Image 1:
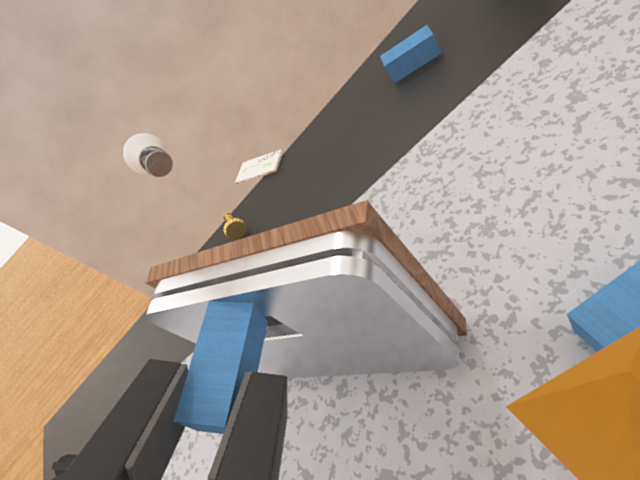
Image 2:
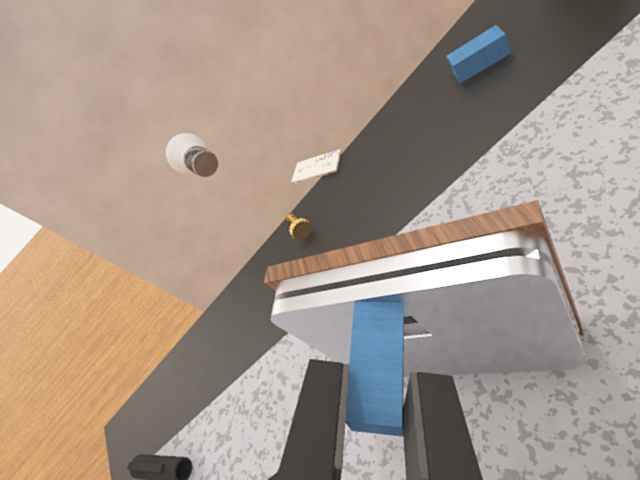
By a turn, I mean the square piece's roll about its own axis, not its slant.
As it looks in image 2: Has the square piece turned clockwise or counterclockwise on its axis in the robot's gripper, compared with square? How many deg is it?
Counterclockwise, 9.5°

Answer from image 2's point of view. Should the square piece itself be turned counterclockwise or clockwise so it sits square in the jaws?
Clockwise

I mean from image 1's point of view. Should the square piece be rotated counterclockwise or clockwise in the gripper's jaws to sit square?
Clockwise

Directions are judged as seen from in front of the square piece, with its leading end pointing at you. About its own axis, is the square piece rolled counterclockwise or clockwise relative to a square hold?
Clockwise
